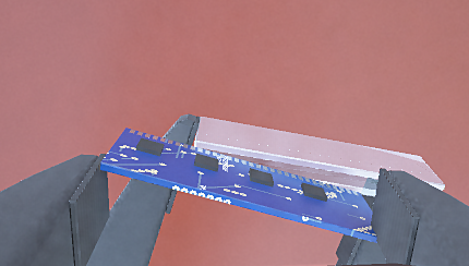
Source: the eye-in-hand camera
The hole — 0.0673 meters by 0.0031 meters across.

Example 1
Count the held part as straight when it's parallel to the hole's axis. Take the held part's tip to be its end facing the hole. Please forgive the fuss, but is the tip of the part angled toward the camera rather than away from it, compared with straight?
No
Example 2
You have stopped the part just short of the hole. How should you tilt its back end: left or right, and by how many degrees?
Left, 2°
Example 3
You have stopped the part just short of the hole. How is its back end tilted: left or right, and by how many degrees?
Right, 2°
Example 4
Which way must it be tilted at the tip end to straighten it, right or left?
right
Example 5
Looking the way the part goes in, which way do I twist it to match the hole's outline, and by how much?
Counterclockwise, 6°
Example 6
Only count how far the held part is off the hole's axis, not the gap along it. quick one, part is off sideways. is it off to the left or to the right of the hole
to the left
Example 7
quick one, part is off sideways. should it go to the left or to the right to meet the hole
to the right
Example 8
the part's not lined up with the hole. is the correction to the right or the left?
to the right
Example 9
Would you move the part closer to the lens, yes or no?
No
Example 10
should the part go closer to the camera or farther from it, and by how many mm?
farther from the camera, 8.6 mm
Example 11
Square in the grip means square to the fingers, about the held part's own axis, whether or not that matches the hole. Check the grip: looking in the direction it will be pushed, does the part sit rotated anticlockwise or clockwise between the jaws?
It sits rotated clockwise between the jaws.
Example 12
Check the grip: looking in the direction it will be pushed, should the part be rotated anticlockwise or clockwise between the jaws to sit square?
It should be rotated anticlockwise between the jaws.
